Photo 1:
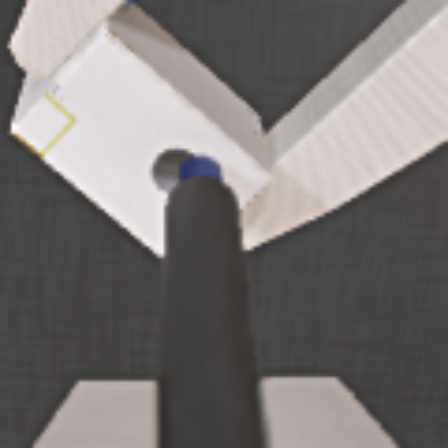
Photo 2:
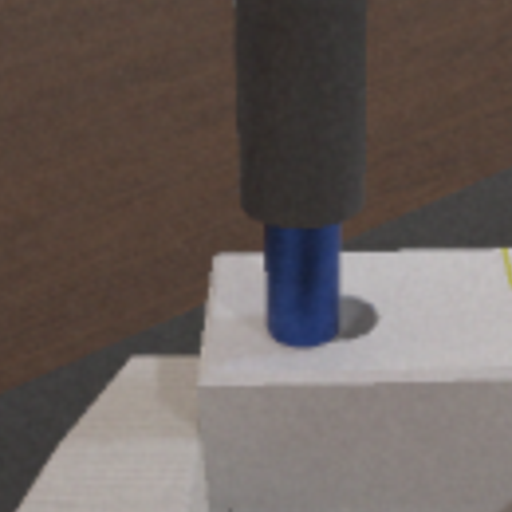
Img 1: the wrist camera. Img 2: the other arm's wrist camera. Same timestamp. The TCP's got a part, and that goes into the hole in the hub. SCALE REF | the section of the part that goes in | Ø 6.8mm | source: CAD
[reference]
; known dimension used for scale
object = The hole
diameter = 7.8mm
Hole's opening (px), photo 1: (176, 172)
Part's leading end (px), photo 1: (200, 174)
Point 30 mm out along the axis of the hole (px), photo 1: (182, 257)
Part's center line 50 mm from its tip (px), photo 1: (206, 338)
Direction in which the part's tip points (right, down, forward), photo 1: [0.02, -0.43, 0.90]
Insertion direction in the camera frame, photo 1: [-0.01, -0.42, 0.91]
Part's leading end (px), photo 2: (303, 329)
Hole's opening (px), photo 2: (335, 316)
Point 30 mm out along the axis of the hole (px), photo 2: (330, 11)
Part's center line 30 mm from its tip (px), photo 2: (300, 16)
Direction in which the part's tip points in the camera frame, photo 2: [-0.01, 0.89, 0.45]
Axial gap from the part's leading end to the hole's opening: 0 mm
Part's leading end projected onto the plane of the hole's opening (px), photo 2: (303, 331)
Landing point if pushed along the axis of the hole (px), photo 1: (200, 174)

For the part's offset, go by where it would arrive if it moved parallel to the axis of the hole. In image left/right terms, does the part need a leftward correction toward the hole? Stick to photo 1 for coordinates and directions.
Yes

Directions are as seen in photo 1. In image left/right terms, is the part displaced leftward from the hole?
No

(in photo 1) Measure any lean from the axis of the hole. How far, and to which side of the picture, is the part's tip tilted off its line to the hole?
2° to the right

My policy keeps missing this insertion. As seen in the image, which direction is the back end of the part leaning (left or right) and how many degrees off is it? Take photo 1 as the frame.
Left, 2 degrees

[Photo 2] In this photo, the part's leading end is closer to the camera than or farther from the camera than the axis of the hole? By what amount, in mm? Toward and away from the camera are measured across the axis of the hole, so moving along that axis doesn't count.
Closer, 2 mm

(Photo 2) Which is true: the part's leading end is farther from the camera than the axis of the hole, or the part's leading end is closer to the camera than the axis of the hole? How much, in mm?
Closer, 2 mm
